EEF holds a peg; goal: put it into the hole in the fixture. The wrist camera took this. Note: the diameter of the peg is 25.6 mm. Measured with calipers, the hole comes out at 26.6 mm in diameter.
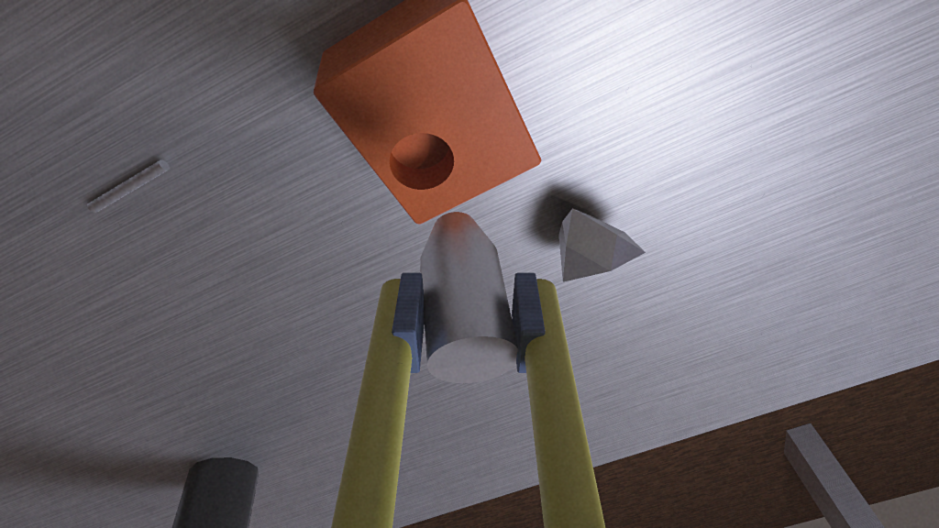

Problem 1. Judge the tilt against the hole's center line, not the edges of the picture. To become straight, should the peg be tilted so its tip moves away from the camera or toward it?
It should be tilted so its tip moves away from the camera.
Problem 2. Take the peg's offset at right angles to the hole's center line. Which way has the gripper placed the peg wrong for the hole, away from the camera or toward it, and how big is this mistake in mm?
Away from the camera, 1 mm.
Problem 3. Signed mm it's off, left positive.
-9 mm
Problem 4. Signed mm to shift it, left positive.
9 mm
